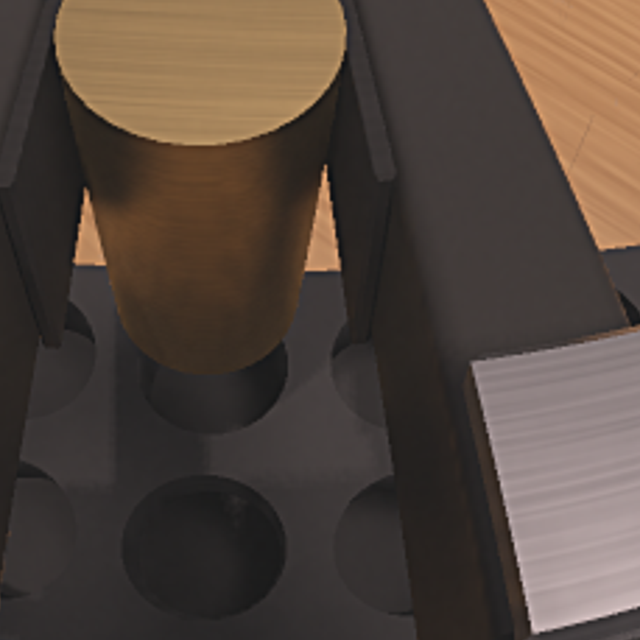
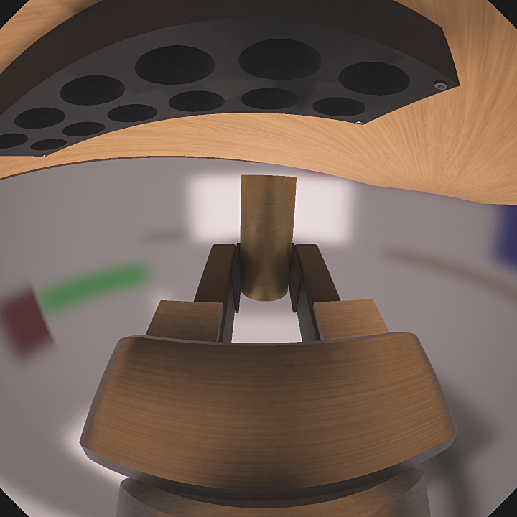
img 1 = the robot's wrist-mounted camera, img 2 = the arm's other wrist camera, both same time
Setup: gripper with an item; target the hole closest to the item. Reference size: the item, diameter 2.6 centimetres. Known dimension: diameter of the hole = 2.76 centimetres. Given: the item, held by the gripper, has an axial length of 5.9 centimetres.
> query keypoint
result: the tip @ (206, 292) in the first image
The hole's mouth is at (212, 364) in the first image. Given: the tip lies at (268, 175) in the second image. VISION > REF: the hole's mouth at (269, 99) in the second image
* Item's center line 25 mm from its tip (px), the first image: (204, 211)
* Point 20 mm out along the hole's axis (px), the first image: (208, 333)
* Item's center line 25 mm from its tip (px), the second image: (266, 227)
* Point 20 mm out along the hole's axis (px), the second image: (270, 137)
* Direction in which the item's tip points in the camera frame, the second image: [0.03, -0.93, -0.36]
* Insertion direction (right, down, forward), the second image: [0.00, -0.95, -0.31]
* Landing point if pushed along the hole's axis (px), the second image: (268, 100)
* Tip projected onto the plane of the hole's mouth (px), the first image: (215, 363)

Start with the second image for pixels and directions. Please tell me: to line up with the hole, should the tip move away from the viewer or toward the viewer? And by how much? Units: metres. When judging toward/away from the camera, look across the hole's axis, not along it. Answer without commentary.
0.000 m

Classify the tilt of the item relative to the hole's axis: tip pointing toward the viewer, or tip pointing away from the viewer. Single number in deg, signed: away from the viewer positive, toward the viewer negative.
-3

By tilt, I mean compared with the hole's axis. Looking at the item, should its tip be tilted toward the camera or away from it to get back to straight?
away

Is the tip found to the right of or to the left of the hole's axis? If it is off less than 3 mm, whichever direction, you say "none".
none
